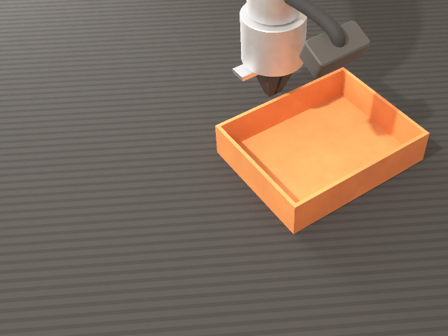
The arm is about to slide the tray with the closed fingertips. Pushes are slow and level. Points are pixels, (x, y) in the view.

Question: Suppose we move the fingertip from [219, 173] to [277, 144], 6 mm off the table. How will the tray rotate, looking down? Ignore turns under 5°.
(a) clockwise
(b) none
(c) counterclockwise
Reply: a
